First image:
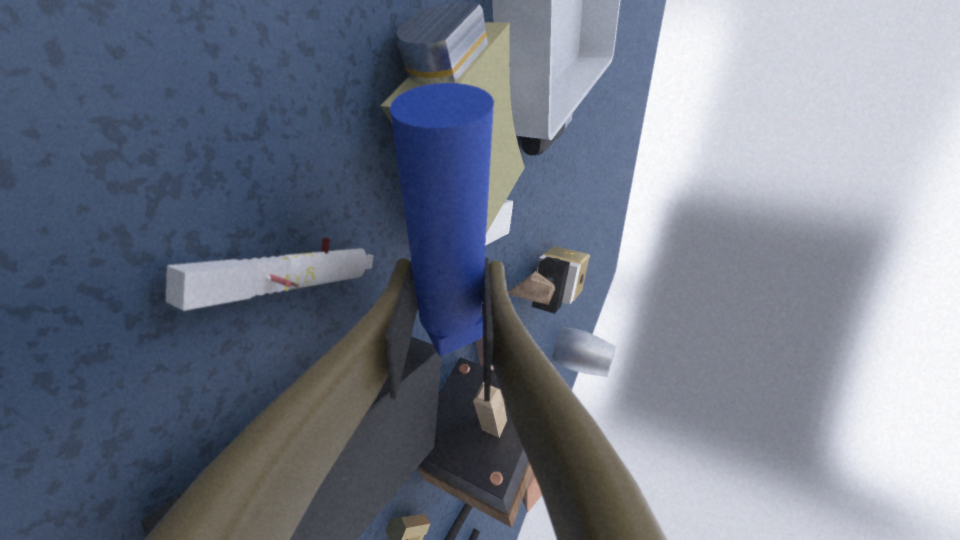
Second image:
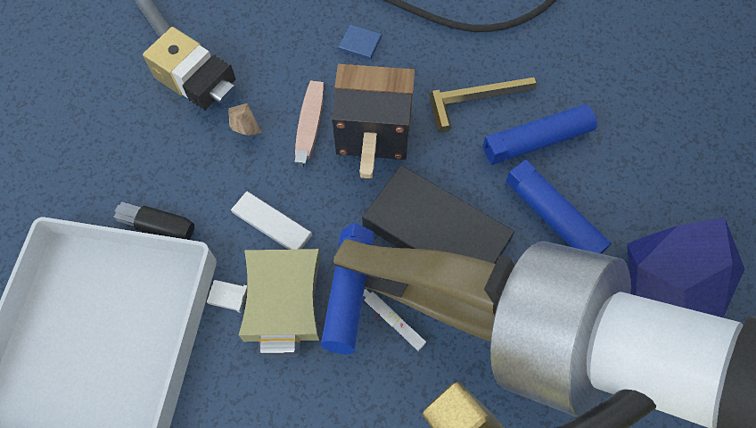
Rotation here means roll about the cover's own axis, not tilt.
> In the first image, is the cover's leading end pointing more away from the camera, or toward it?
Away
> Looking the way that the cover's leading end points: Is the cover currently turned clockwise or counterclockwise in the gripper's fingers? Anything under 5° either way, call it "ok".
Counterclockwise
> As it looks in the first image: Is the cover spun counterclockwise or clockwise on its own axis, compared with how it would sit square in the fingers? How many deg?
Counterclockwise, 28°
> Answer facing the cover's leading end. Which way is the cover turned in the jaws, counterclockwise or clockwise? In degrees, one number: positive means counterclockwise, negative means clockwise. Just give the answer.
-28
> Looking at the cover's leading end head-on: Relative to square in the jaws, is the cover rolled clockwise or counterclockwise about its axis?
Clockwise
